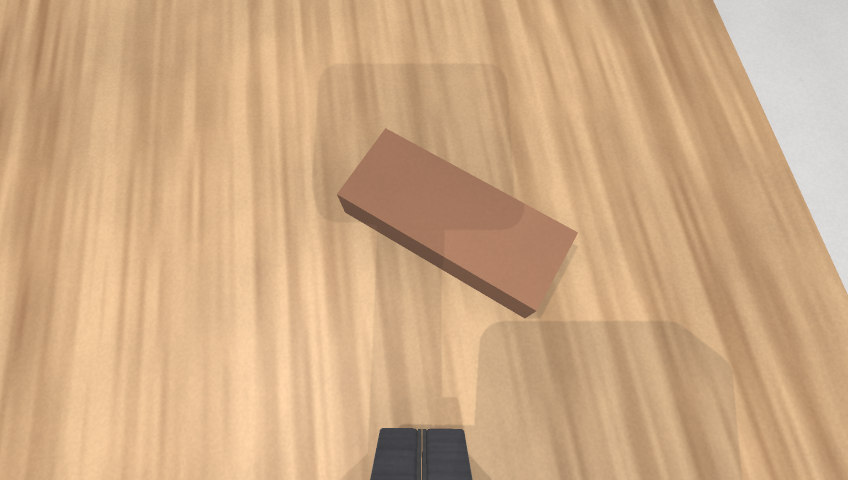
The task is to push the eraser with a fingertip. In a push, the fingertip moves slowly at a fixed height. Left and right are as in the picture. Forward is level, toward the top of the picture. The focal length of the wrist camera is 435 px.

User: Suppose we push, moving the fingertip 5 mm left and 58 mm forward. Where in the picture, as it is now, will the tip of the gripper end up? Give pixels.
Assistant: (403, 202)

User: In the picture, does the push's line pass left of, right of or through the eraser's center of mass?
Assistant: Left of it

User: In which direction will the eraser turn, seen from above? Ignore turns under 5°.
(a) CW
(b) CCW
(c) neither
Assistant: a
